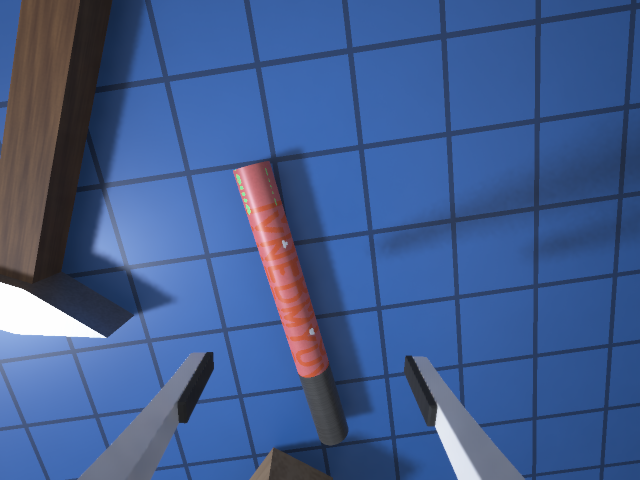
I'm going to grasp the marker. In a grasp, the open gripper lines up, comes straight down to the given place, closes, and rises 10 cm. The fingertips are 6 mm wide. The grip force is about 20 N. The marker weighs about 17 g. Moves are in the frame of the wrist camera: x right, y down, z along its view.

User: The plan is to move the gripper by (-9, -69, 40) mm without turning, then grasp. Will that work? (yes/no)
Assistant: yes
